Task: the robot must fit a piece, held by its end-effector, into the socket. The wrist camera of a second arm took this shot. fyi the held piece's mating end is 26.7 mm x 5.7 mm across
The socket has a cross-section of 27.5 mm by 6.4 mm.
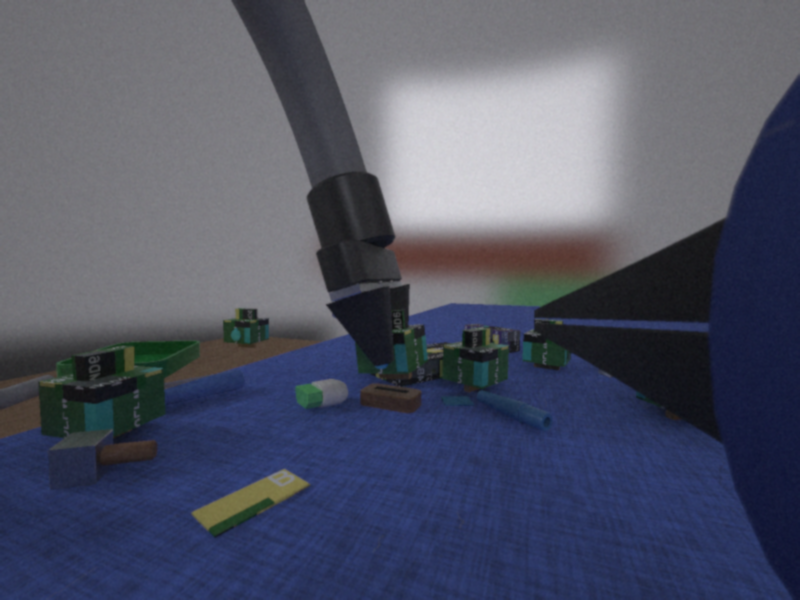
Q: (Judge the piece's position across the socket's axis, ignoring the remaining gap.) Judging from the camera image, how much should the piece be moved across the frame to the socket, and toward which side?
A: 3 mm toward the left
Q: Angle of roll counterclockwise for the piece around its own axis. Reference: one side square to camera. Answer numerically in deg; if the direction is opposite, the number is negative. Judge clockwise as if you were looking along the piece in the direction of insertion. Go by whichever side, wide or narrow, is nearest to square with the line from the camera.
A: -27
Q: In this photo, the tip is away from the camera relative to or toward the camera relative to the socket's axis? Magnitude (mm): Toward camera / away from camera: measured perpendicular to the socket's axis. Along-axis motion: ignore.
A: Can't tell exactly from this view: probably between 1 mm away and 12 mm away. A closer look or another angle would help.
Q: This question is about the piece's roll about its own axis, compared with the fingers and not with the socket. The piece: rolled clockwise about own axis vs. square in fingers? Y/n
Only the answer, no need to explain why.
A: yes
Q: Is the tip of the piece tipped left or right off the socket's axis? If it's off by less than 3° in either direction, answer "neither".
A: right
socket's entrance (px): (391, 389)
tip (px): (395, 377)
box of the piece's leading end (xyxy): [379, 376, 411, 379]
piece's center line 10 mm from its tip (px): (394, 365)
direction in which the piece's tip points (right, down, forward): [0.10, 0.99, 0.05]
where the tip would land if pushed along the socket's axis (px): (395, 387)
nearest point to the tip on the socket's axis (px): (391, 379)
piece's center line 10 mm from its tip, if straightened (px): (395, 365)
